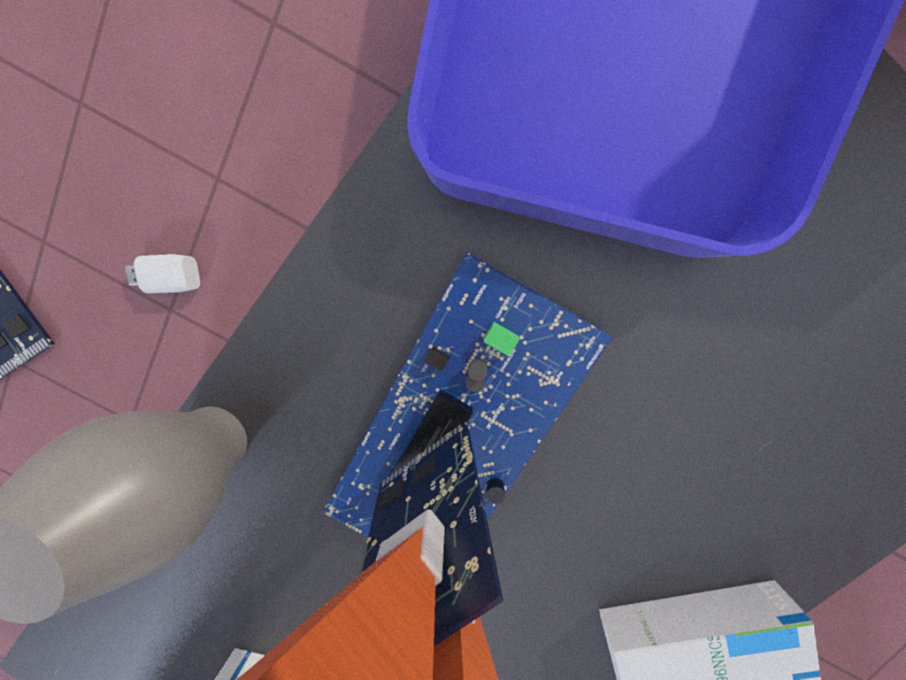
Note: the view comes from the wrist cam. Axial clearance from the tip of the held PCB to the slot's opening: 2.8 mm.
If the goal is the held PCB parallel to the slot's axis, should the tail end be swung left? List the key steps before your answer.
Tip at (423, 453)
30 mm back along its center line: (420, 510)
If it were straight, that would be at (406, 506)
The difference has a component of 14.7 px right
At about 3.39 px/mm, that's 14.7 / 3.39 = 4.3 mm
Its tail end leans asin(4.3 / 30) = 8° that way, so its tip points left
So: yes
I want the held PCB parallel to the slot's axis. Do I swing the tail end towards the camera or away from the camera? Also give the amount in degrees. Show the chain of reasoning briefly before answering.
Tip at (423, 453)
30 mm back along its center line: (420, 510)
If it were straight, that would be at (406, 506)
The difference has a component of 0.5 px away from the camera
At about 2.97 px/mm, that's 0.5 / 2.97 = 0.2 mm
Its tail end leans asin(0.2 / 30) = 0° that way
So: 0 degrees
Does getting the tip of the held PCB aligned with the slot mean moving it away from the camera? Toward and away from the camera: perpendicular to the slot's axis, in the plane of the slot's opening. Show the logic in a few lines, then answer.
Tip at (423, 453), slot at (421, 460)
Gap along the axis ≈ 2.8 mm
Pushed straight in, it lands at (424, 449)
Its miss has a component of 11.9 px towards the camera
Scale that way ≈ 2.34 px/mm
Offset = 11.9 / 2.34 = 5.1 mm
So: yes
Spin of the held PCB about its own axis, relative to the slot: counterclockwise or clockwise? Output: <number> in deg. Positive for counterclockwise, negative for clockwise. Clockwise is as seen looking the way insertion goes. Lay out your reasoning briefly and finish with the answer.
Across its tip, its midline runs from (382, 483) to (466, 422)
Matched to the slot, that would run from (398, 494) to (449, 409)
So it's rolled about 23° clockwise
So: -23
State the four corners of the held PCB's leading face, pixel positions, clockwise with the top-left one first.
(380, 482), (465, 420), (467, 423), (383, 484)
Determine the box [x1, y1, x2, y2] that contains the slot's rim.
[394, 416, 450, 502]
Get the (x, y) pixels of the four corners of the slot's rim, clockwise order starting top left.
(444, 416), (450, 419), (399, 502), (394, 499)
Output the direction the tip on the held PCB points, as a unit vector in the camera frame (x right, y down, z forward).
[-0.07, -0.24, 0.97]
